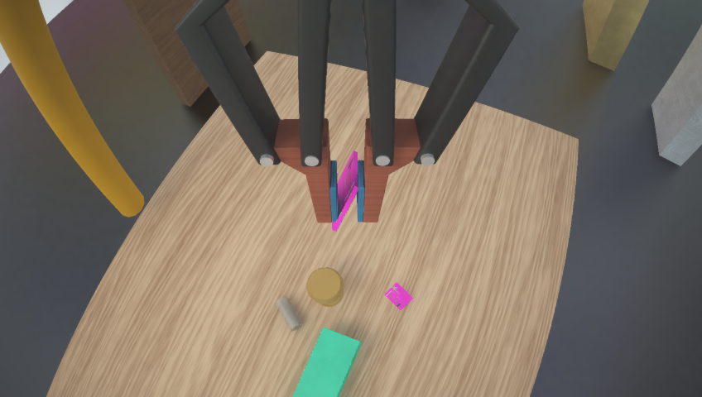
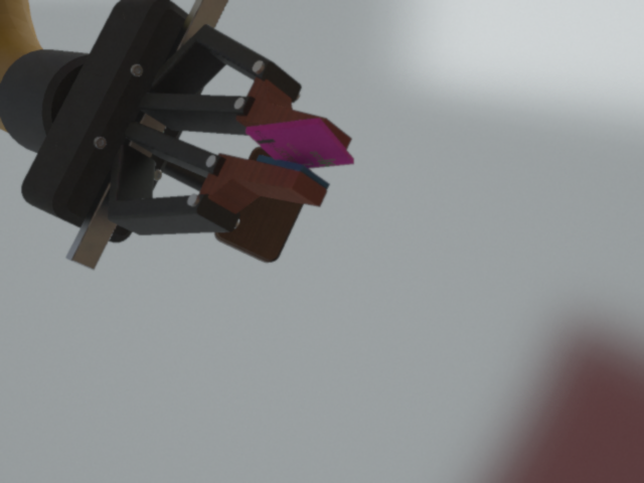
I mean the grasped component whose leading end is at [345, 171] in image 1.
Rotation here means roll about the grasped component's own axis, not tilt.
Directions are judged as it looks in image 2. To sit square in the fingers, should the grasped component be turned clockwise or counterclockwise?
clockwise
